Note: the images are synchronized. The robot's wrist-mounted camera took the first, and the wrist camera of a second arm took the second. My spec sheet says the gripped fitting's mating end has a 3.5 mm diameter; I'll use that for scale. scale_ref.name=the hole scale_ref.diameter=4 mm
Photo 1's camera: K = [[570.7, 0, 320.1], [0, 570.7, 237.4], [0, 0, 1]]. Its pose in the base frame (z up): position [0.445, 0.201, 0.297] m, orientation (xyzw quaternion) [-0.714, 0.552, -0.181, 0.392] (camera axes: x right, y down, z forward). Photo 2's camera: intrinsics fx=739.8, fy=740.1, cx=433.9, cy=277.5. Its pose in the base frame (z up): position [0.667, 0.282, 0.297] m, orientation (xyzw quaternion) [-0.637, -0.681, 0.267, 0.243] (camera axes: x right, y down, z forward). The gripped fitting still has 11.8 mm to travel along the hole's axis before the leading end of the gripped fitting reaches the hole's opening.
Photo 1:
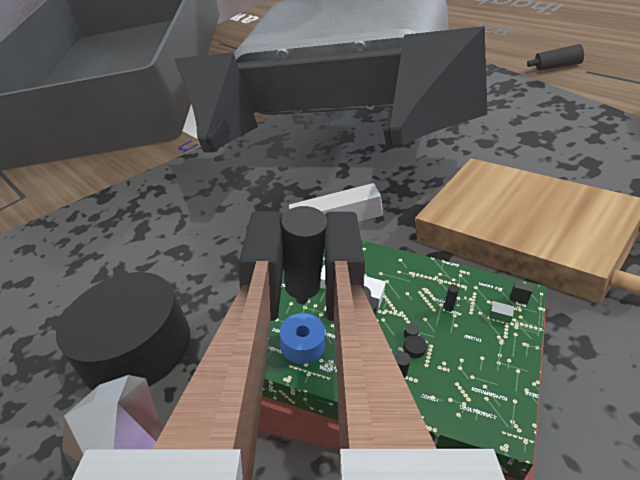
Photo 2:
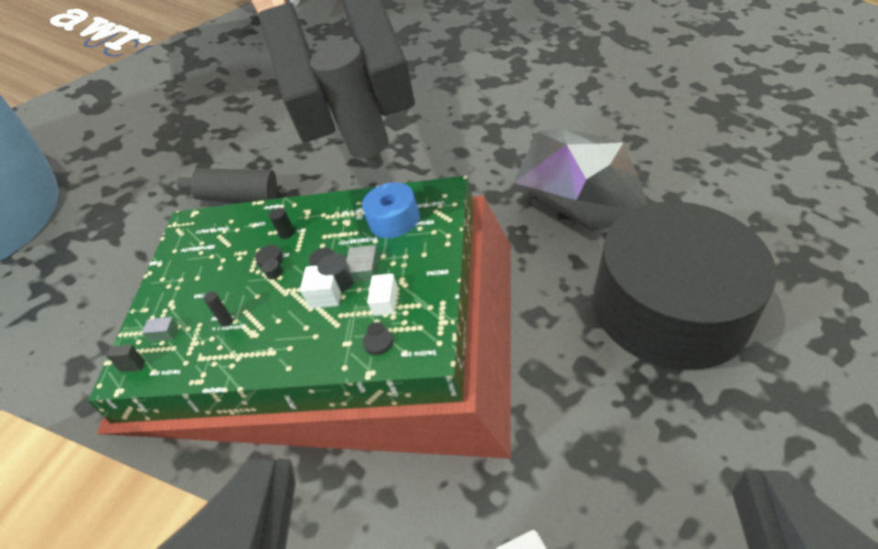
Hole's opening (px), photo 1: (302, 331)
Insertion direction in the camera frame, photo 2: [0.22, 0.67, 0.71]
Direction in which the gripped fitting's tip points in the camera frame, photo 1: [-0.04, 0.72, 0.69]
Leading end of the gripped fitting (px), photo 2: (376, 164)
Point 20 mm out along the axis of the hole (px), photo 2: (363, 132)
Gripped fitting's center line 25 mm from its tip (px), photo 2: (340, 68)
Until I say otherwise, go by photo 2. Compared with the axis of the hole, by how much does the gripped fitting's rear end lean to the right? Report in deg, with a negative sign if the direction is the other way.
-1
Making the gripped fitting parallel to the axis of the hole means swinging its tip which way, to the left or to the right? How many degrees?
Left, 1°
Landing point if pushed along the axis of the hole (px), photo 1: (301, 327)
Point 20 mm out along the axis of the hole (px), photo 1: (302, 282)
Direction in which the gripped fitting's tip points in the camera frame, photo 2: [0.24, 0.66, 0.71]
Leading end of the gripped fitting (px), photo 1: (301, 299)
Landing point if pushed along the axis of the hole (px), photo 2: (389, 203)
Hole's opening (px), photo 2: (387, 200)
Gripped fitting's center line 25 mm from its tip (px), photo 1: (304, 230)
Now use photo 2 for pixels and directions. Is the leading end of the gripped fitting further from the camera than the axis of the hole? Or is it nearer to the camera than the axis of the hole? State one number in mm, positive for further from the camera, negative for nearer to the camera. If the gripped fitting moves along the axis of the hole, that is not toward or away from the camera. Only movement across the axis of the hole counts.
-1.4
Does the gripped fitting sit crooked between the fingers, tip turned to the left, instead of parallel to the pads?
No
